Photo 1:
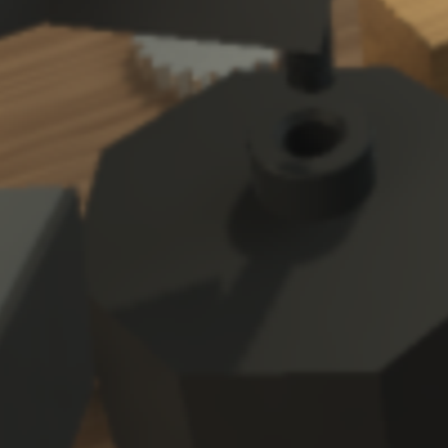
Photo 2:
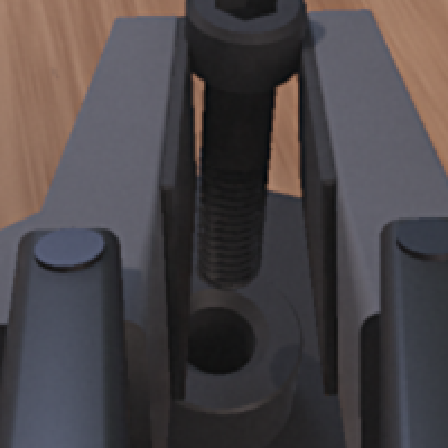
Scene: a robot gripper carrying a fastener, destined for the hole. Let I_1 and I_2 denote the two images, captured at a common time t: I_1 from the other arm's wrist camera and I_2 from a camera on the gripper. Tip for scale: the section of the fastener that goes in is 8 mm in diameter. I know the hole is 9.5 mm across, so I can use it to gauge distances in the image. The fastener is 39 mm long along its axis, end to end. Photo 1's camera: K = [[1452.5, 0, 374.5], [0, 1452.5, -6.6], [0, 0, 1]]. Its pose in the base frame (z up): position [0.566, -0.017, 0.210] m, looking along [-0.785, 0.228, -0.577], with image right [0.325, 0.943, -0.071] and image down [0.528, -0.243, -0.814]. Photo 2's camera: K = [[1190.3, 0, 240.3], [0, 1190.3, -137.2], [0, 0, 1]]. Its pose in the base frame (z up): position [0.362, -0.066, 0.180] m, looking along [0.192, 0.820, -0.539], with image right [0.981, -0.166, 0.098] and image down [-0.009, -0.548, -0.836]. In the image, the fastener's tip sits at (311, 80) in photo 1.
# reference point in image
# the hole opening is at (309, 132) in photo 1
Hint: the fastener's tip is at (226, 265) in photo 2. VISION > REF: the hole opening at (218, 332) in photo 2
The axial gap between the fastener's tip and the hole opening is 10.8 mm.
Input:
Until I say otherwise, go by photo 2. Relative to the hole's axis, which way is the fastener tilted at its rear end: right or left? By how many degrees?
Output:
Left, 3°
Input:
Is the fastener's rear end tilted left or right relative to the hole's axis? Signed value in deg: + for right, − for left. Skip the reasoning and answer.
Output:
-3
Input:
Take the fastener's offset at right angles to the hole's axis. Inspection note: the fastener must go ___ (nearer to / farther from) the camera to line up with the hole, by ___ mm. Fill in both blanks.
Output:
Nearer to, 1.3 mm
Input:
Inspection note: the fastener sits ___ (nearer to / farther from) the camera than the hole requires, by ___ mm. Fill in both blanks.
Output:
Farther from, 1.3 mm
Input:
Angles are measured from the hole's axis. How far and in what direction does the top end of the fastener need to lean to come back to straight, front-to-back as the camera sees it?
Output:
2° toward the camera
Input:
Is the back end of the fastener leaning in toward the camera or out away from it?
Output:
away
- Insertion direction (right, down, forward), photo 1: [0.07, 0.81, 0.58]
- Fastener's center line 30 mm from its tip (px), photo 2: (241, 66)
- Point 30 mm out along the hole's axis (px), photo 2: (242, 158)
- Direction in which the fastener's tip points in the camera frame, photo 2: [-0.06, 0.86, 0.50]
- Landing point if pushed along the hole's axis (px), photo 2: (218, 323)
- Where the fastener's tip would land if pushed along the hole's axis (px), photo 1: (317, 131)
